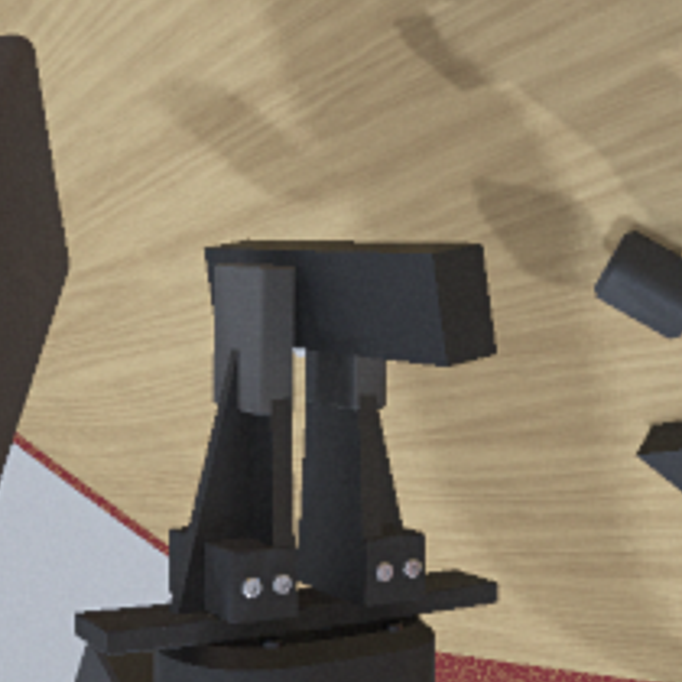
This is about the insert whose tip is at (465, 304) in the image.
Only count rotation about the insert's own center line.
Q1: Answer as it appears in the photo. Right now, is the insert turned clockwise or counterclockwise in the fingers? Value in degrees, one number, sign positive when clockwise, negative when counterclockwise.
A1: -10.5
